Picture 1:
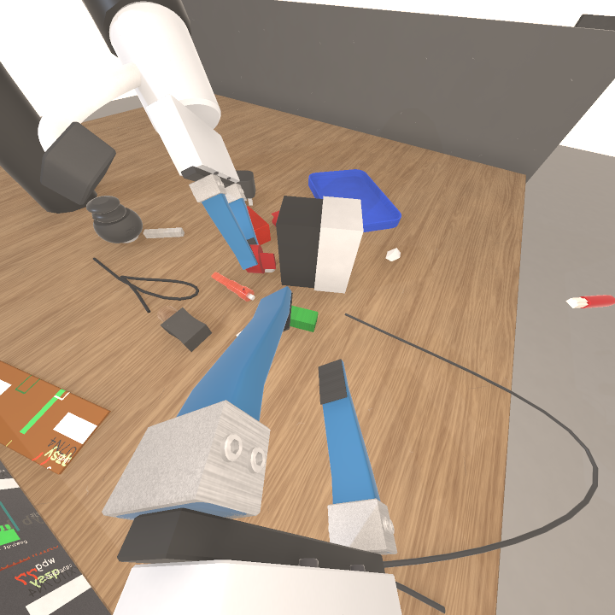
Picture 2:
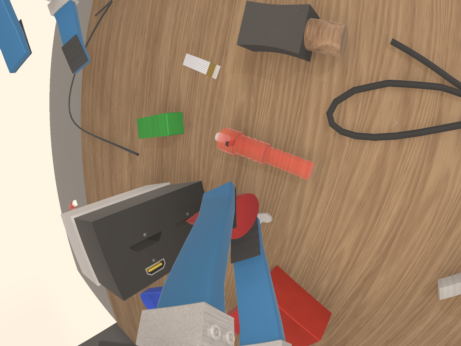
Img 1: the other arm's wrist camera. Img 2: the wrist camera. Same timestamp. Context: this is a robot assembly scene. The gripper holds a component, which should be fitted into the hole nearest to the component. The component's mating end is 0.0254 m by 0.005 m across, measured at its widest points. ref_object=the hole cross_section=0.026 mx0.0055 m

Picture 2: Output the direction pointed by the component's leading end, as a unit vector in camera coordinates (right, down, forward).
[-0.83, 0.11, 0.55]
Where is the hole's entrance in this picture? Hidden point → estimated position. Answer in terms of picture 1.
(283, 259)
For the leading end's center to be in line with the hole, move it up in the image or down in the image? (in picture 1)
up
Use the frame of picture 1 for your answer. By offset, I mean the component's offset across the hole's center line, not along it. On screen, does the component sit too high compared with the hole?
No
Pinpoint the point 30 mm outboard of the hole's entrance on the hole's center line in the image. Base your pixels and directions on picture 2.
(220, 222)
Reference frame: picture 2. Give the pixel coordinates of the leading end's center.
(197, 216)
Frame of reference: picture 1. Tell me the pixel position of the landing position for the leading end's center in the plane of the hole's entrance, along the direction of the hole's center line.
(282, 261)
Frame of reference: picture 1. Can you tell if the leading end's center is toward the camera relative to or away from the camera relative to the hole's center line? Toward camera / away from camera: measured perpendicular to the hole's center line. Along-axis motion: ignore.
toward
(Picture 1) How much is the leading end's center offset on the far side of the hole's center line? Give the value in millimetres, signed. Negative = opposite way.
-2.9
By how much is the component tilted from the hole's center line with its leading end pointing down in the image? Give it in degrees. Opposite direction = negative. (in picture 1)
-3
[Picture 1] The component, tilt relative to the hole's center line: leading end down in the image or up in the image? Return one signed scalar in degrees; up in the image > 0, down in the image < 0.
+3
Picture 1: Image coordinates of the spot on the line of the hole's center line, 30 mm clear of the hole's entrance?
(260, 256)
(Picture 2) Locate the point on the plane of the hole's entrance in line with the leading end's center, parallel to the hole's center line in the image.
(187, 215)
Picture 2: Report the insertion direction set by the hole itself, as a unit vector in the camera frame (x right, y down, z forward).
[-0.80, 0.10, 0.60]
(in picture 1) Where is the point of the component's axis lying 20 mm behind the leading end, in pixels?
(259, 259)
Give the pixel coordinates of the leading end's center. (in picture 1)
(274, 260)
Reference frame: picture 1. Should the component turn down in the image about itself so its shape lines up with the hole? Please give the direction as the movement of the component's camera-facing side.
yes
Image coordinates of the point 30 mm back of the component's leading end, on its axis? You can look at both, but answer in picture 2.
(233, 215)
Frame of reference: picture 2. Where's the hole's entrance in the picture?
(189, 221)
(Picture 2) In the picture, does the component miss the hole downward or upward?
It misses upward in the picture.
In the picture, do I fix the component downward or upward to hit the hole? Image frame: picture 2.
Fix it downward in the picture.
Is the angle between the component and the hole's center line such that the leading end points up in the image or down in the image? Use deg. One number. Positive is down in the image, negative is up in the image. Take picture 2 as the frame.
+2
